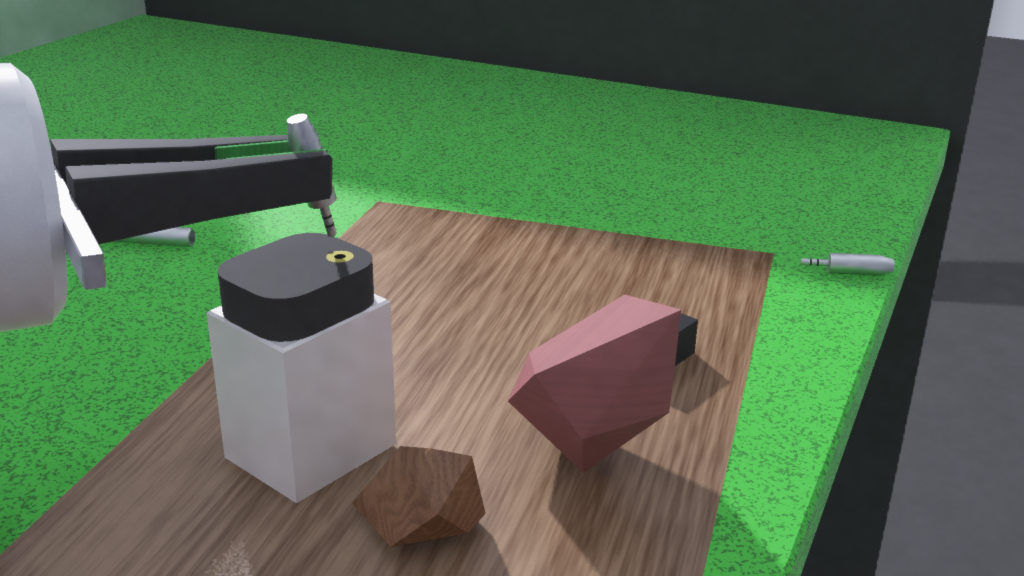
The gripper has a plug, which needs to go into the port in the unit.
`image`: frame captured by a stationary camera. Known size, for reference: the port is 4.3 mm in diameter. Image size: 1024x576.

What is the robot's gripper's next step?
Swing the plug's top 11.6° to the right and 4.2° further from the camera, pivoting on its lower end. Move the plug 2 mm to the right and 7 mm nearer to the camera. Then push it straight in.
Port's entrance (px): (339,256)
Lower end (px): (332,235)
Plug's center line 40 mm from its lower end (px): (302,134)
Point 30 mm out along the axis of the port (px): (334,177)
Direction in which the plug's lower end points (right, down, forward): [0.17, 0.82, 0.54]
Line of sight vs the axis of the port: 64.9°
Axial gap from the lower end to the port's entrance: 5 mm
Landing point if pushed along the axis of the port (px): (333,248)
